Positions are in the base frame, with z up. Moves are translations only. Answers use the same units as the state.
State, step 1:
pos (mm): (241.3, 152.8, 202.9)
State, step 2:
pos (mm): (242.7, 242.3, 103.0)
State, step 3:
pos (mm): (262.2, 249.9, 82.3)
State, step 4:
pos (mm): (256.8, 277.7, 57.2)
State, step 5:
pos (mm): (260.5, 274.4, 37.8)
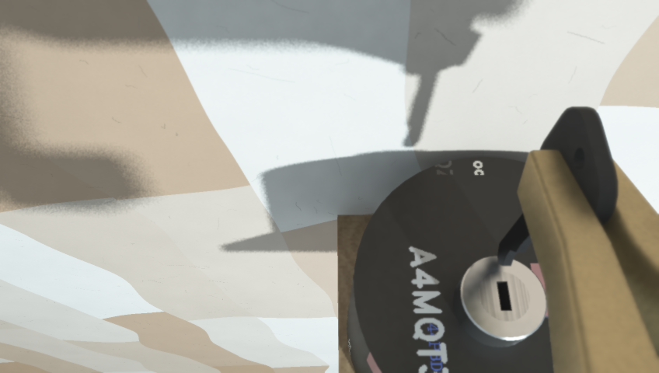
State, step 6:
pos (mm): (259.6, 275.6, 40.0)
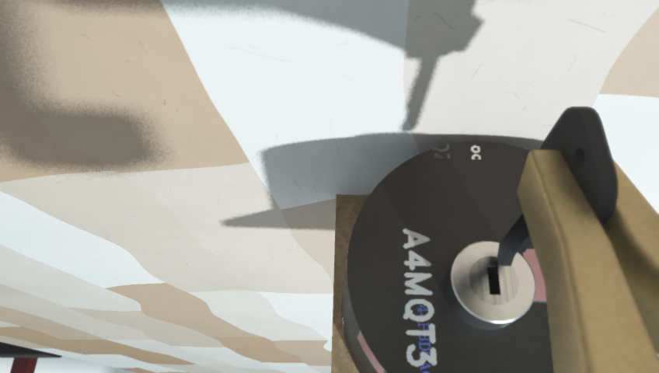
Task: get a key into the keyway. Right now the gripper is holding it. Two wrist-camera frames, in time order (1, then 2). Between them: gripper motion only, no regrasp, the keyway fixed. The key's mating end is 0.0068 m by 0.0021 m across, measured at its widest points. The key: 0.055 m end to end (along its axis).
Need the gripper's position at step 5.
(260.5, 274.4, 37.8)
